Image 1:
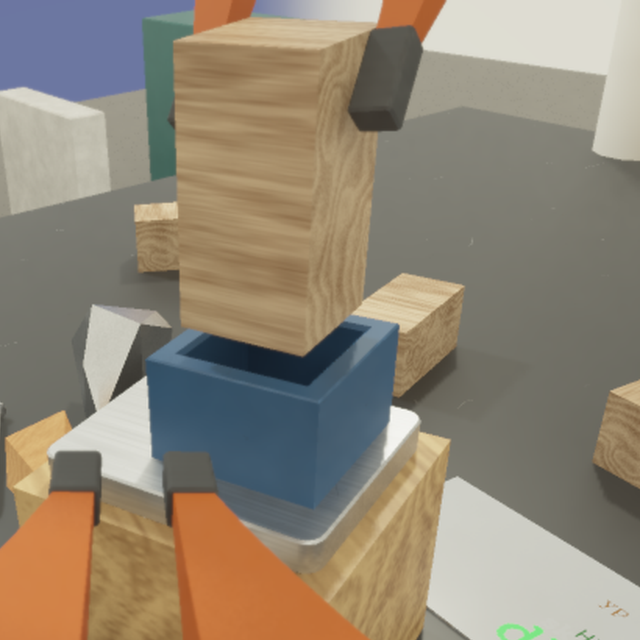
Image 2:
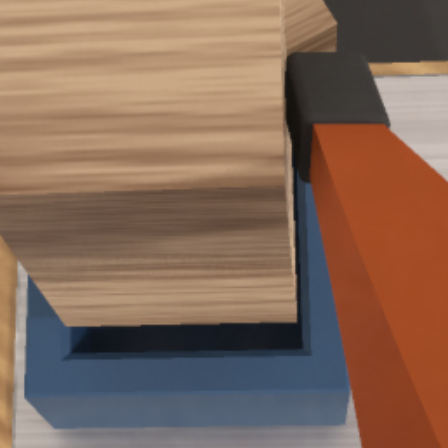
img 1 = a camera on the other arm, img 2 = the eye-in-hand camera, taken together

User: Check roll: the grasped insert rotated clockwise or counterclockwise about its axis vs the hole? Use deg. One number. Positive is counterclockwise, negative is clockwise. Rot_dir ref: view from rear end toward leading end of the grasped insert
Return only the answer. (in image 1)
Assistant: 0
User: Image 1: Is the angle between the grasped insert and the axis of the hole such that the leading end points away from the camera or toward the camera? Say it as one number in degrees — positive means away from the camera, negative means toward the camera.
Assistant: 0
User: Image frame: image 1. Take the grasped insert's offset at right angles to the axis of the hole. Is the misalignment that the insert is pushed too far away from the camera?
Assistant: No
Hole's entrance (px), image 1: x=274, y=340
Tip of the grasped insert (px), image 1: x=272, y=315
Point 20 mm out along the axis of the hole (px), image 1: x=276, y=248
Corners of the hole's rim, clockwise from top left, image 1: x=181, y=352, x=248, y=303, x=365, y=327, x=305, y=383
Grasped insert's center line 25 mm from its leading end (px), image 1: x=276, y=194
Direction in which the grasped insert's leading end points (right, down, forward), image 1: [0.05, 0.83, 0.55]
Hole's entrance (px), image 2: x=184, y=236
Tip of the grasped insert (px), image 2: x=180, y=212
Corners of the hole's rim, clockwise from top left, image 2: x=73, y=131, x=295, y=125, x=302, y=347, x=68, y=351
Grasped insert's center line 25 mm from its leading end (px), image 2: x=159, y=146
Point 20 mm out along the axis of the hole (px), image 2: x=171, y=188
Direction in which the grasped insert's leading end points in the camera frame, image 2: [0.10, 0.36, 0.93]
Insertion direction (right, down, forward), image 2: [0.09, 0.36, 0.93]
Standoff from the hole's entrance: 6.1 mm
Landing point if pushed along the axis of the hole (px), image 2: x=183, y=226
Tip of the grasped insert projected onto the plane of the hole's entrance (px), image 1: x=272, y=342
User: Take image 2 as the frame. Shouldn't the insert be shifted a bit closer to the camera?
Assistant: Yes
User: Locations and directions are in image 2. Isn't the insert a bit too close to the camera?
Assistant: No
